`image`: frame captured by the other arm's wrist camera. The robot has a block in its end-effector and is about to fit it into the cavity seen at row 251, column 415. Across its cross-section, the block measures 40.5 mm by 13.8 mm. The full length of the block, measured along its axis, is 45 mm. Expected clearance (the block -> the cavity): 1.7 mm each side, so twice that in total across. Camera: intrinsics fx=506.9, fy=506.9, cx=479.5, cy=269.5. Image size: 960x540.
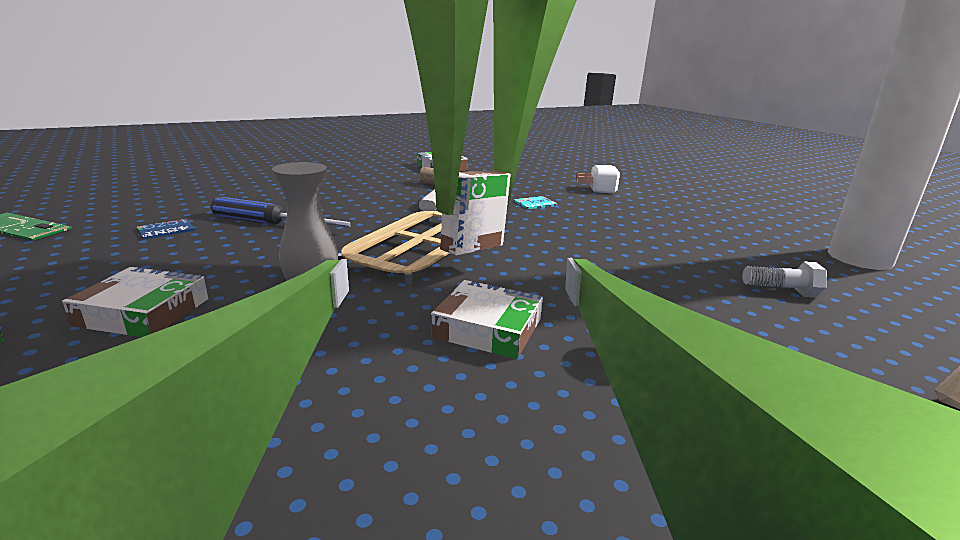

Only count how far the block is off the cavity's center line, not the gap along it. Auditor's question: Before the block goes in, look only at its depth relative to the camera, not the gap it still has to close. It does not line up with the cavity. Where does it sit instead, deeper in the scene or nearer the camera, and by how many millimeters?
Nearer the camera, 17.4 mm

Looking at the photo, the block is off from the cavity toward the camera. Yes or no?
Yes

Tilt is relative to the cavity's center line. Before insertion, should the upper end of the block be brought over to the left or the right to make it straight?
left

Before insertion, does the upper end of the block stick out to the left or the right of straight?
right

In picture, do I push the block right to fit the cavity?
No

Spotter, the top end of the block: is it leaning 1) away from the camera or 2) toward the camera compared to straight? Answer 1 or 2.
1
